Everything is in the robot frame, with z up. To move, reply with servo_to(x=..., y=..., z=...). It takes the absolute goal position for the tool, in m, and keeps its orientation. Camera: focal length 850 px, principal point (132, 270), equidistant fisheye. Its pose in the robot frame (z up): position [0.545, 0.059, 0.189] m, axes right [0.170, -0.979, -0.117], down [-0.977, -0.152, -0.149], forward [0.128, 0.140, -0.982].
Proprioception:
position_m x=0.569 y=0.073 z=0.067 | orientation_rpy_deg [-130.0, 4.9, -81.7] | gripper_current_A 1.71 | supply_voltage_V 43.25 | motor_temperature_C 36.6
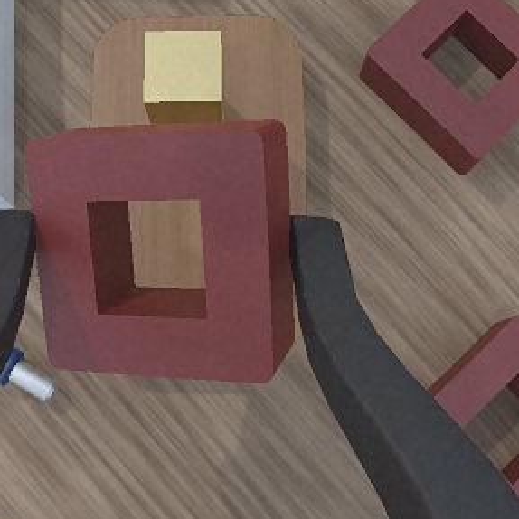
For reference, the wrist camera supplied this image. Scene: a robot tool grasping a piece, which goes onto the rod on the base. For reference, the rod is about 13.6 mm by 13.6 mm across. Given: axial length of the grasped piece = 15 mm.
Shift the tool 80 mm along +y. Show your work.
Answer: Now at x=0.569 y=0.073 z=0.067
Move by x=0.000 y=0.080 z=0.000
x: 0.569 + 0.000 = 0.569
y: 0.073 + 0.080 = 0.153
z: 0.067 + 0.000 = 0.067
Final answer: servo_to(x=0.569, y=0.153, z=0.067)
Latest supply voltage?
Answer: 43.25 V
